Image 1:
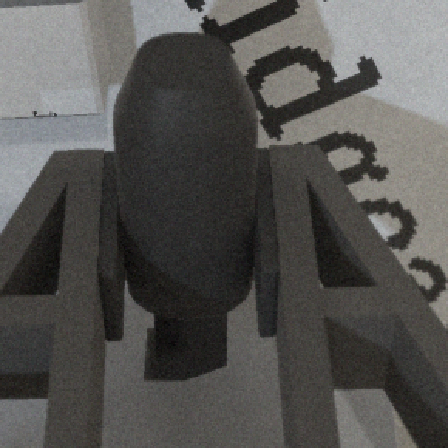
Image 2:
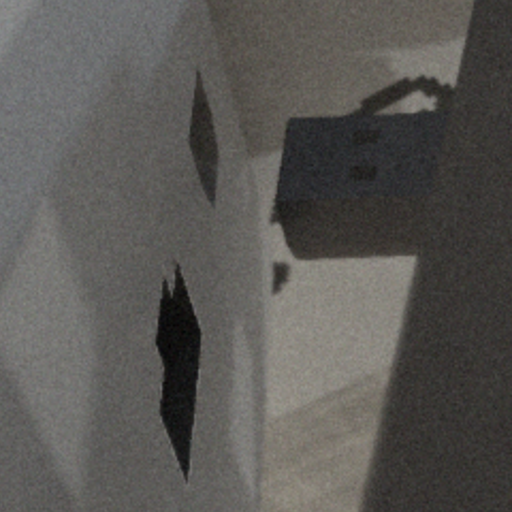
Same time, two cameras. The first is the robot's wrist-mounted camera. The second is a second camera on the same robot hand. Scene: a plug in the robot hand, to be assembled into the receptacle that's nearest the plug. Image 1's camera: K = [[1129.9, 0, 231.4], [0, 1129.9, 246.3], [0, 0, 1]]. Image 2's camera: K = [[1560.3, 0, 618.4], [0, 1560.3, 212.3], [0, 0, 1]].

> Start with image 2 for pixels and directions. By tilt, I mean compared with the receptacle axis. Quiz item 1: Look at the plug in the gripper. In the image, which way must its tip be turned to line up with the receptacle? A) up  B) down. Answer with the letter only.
B
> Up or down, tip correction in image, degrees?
Down 3.6°
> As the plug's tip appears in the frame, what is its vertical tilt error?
Tip tilted up
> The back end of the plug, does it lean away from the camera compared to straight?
No
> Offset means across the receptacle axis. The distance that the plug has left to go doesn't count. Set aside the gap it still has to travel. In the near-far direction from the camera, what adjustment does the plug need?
Move it farther from the camera.
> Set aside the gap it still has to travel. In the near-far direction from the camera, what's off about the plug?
It's too near the camera.
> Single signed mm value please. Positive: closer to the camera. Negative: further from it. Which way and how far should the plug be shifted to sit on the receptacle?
-2.1
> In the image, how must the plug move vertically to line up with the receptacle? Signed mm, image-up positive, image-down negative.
+4.3 mm
